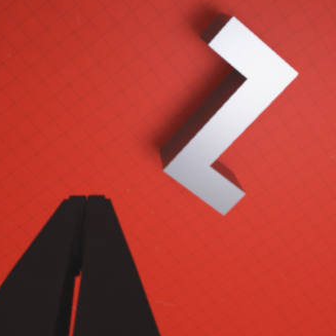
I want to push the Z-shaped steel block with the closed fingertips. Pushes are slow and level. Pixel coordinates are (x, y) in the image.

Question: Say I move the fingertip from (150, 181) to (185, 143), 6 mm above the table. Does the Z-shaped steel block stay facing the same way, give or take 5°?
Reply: Yes
